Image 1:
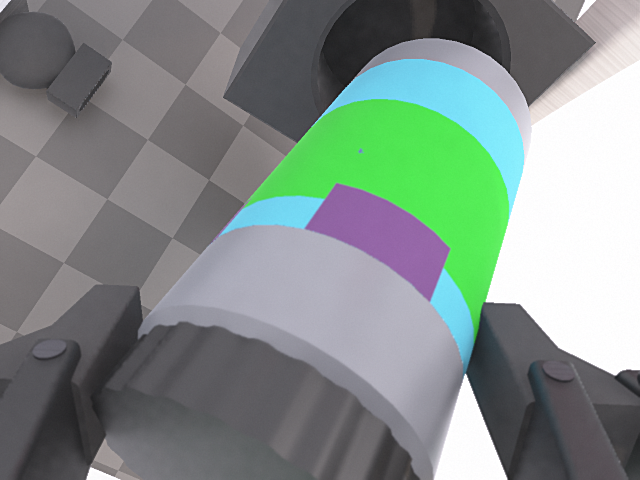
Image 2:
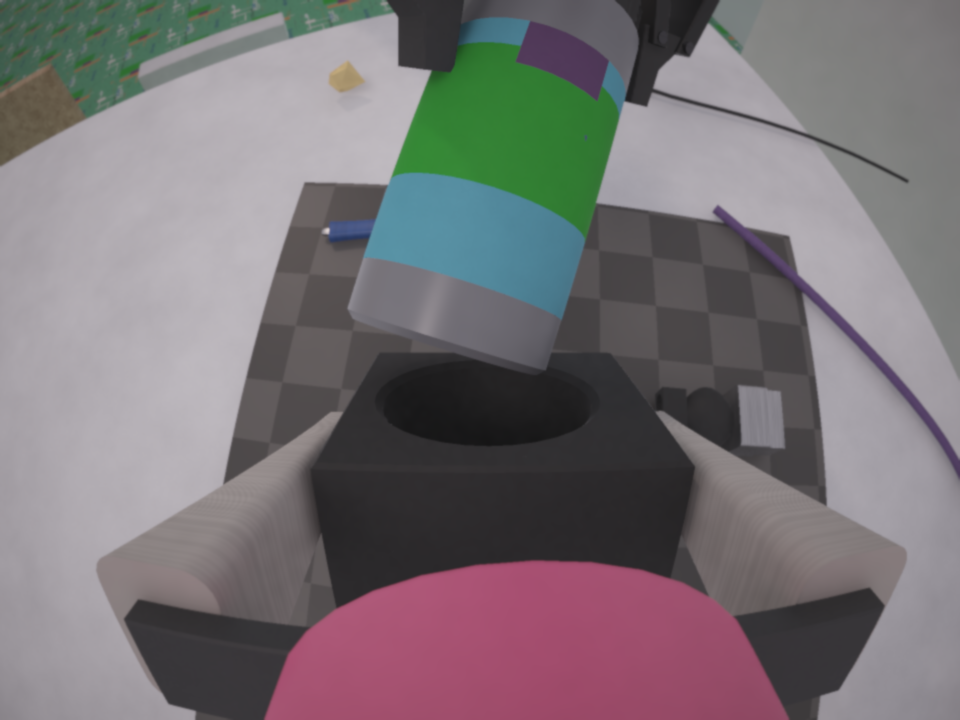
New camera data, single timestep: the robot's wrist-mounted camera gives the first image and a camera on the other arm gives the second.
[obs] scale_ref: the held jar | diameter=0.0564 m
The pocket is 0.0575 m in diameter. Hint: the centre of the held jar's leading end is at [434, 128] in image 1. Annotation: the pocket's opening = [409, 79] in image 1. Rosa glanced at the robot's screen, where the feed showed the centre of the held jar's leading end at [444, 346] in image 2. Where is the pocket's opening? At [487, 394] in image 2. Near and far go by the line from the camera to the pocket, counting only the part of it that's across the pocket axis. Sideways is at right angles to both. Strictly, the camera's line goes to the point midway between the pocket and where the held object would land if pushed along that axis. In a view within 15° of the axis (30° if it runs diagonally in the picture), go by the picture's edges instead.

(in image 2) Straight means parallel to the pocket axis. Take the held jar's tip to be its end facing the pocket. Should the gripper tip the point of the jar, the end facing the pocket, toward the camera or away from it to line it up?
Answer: Away from it
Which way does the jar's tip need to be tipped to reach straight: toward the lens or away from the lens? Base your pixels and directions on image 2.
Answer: Away from the lens, by 15°.
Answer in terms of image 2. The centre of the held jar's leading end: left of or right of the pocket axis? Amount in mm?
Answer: left, 11.6 mm
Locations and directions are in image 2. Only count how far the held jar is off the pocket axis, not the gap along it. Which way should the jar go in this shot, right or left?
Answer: It should go right.
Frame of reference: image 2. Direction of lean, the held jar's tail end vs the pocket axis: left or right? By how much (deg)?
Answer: right, 18°
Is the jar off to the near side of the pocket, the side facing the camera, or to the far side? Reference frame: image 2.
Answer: far
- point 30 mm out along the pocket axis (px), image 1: [421, 126]
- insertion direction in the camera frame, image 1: [0.02, -0.65, 0.76]
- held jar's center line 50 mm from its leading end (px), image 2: [498, 176]
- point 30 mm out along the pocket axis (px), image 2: [487, 286]
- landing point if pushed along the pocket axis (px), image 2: [445, 389]
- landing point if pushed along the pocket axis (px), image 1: [428, 109]
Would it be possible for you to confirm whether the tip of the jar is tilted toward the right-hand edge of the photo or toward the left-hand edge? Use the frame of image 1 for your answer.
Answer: It is tilted toward the right-hand edge.
